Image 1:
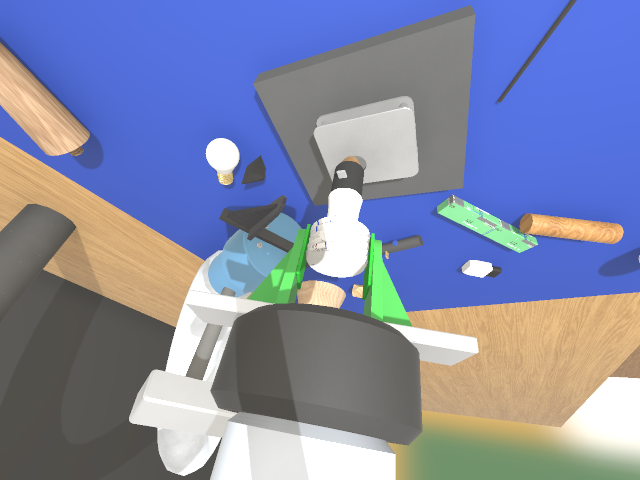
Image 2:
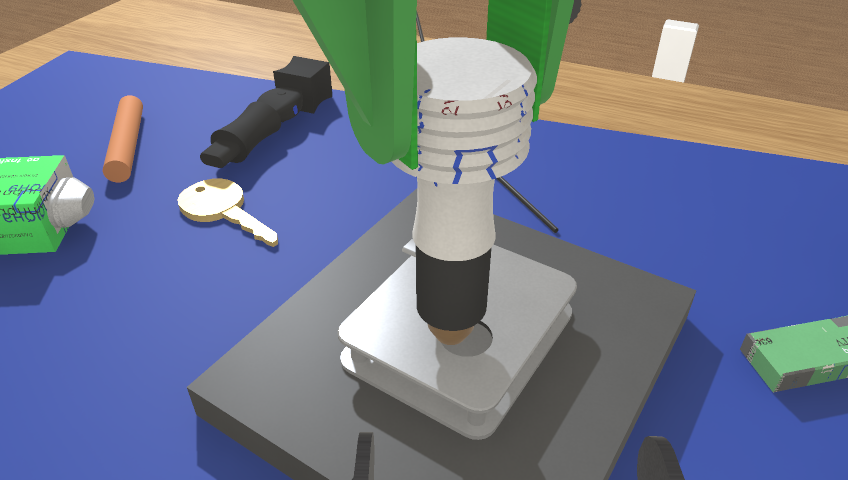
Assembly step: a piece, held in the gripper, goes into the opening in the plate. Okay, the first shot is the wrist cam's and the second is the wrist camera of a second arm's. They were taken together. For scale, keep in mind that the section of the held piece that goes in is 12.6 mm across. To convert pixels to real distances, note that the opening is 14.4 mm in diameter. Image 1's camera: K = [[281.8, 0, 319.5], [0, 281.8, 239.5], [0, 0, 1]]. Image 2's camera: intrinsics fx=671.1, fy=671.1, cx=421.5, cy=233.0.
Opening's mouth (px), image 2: x=466, y=336
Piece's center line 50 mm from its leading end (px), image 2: x=455, y=179
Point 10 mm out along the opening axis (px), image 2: x=467, y=310
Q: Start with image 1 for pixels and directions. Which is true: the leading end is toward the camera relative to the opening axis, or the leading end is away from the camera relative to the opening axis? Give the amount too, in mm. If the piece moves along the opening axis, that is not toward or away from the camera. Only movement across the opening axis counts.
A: Toward, 2.8 mm
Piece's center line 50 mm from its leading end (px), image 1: x=342, y=220
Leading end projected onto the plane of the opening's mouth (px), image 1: x=351, y=160
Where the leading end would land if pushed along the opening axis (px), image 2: x=450, y=335
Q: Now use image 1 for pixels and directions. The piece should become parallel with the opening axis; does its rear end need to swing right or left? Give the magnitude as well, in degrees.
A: 0.0 deg
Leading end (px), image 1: x=351, y=161
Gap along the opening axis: 0.6 mm
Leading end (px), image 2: x=450, y=333
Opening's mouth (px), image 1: x=355, y=164
